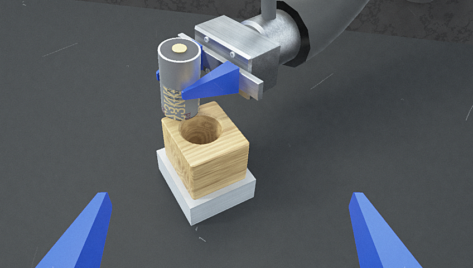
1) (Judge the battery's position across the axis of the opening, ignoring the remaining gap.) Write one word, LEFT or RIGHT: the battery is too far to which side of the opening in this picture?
LEFT
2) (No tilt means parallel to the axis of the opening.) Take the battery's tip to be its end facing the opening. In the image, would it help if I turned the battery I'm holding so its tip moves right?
Yes
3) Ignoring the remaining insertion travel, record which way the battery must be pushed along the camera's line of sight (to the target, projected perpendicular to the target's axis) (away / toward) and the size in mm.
Toward, 24.6 mm
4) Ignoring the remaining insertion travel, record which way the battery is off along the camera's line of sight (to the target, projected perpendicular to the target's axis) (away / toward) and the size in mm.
Away, 24.6 mm
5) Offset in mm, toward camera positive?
-24.6 mm
